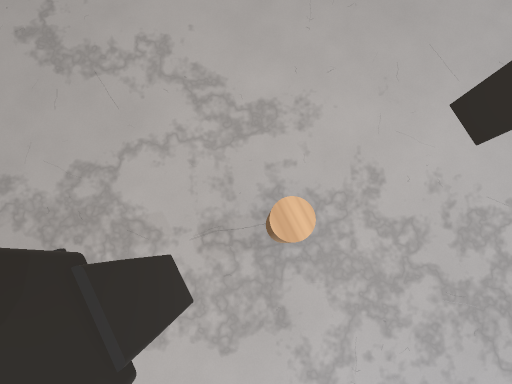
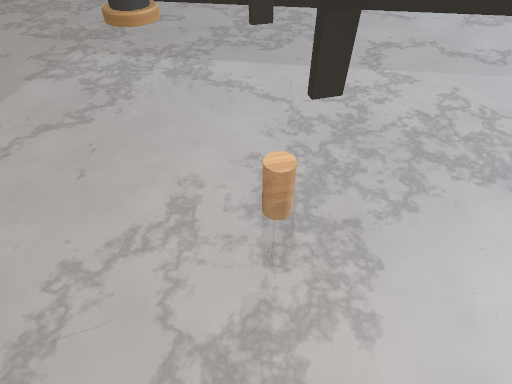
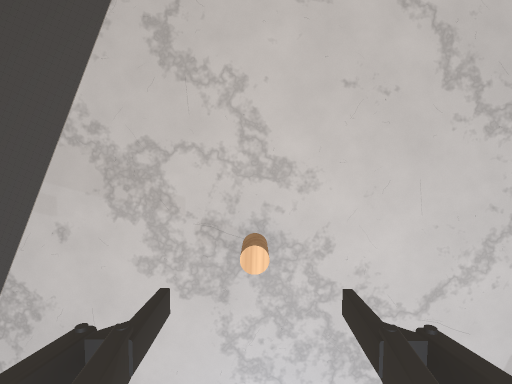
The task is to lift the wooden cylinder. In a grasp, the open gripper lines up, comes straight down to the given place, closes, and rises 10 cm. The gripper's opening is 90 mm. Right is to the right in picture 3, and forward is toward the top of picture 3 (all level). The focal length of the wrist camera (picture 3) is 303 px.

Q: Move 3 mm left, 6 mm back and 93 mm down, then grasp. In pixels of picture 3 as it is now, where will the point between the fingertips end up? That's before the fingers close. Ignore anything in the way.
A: [252, 260]

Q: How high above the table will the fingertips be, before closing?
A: 23 mm

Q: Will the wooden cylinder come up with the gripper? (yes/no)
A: yes

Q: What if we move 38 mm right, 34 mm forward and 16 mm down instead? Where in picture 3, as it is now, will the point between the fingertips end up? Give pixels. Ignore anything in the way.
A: [323, 230]

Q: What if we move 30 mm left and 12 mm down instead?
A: [201, 292]

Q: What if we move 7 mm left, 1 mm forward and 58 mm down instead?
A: [246, 264]

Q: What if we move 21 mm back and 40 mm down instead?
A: [256, 306]

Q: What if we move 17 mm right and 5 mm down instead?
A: [286, 297]

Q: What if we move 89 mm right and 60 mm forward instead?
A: [431, 187]
